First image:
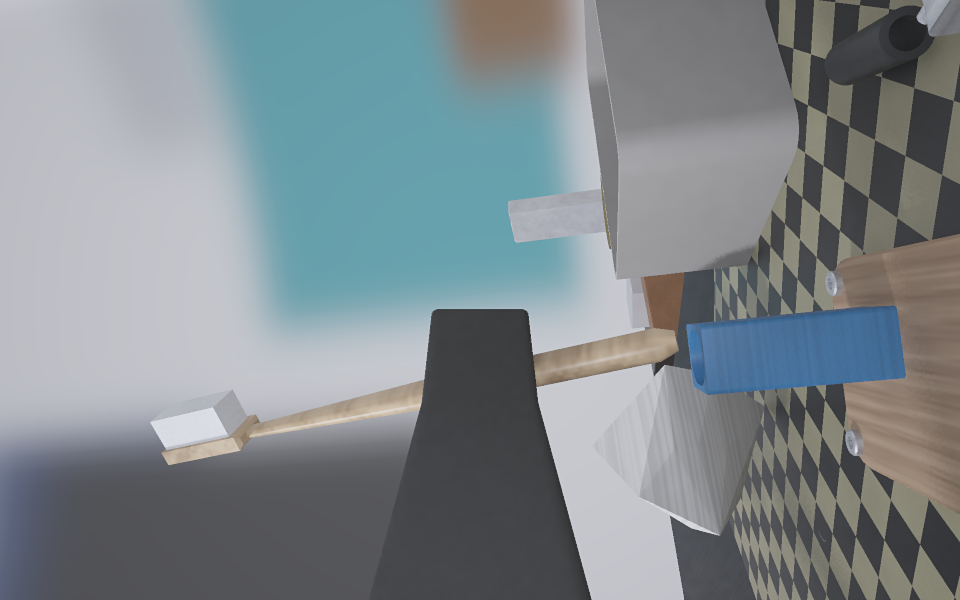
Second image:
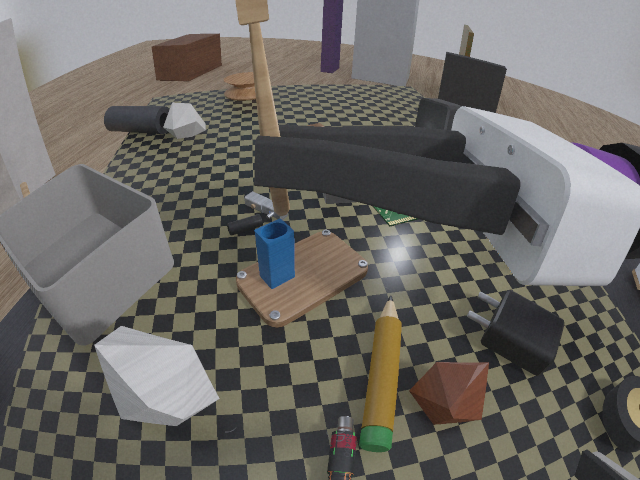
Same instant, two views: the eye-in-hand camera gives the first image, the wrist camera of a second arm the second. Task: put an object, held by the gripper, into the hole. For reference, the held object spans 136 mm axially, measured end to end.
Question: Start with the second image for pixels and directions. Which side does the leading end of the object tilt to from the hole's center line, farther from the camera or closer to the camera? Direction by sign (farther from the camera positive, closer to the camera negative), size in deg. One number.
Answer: 12
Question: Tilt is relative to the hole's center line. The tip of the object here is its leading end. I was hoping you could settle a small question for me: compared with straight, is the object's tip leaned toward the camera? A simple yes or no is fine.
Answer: No
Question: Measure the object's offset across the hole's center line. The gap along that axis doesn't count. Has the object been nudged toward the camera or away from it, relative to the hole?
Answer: Away from it
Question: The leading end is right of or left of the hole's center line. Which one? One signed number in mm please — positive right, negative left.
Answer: 5.2
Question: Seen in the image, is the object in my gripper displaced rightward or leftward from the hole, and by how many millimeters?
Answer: Rightward, 5.2 mm
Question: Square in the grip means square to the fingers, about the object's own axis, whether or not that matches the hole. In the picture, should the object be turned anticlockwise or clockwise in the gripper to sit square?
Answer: clockwise
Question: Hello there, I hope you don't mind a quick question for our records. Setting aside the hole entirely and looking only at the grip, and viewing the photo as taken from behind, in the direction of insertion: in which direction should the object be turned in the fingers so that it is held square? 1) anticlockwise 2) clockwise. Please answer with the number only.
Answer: 2
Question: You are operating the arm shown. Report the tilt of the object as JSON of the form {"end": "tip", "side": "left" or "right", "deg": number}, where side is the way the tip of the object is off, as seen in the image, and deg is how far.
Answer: {"end": "tip", "side": "right", "deg": 5}
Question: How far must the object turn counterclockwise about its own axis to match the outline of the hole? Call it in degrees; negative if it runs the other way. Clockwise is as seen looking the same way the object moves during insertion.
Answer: 23
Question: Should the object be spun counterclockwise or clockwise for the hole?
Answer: Counterclockwise
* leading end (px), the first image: (676, 340)
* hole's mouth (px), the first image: (696, 357)
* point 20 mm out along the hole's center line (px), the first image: (605, 366)
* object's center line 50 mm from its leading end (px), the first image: (459, 386)
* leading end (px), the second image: (282, 213)
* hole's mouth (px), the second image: (274, 230)
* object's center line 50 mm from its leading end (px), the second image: (271, 145)
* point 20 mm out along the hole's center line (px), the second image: (272, 201)
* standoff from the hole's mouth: 5.0 mm
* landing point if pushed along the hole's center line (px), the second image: (282, 220)
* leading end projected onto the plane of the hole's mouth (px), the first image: (701, 338)
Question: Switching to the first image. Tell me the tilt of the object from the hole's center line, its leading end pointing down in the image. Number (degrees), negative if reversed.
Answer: -7
